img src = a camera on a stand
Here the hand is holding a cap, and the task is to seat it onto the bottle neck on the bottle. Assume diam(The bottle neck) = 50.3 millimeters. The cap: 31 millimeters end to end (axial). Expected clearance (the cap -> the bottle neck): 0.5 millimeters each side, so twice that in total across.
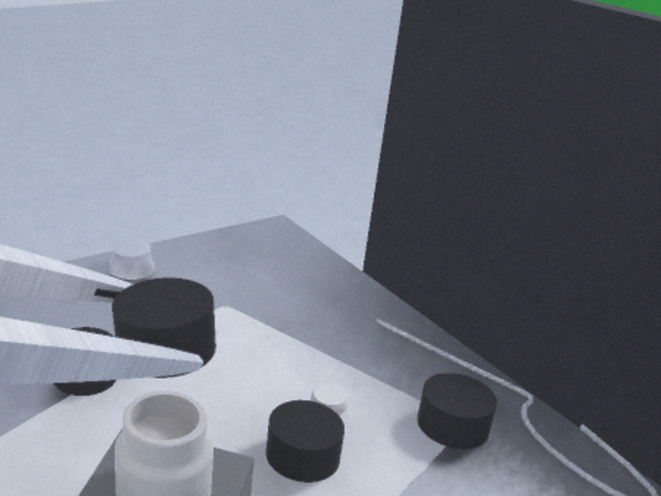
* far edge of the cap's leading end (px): (167, 323)
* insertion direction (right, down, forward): [-0.03, 0.88, 0.47]
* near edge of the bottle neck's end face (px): (164, 444)
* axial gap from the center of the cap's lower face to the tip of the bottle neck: 47.4 mm
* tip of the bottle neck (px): (164, 416)
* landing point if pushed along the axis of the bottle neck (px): (165, 414)
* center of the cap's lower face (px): (166, 349)
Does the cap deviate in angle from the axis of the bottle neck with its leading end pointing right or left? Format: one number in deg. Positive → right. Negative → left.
5.0
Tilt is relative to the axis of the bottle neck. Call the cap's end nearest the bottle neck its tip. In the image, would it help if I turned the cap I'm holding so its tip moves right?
No
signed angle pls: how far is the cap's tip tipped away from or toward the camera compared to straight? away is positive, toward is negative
-2.3°
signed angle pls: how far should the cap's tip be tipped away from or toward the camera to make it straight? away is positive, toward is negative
+2.3°
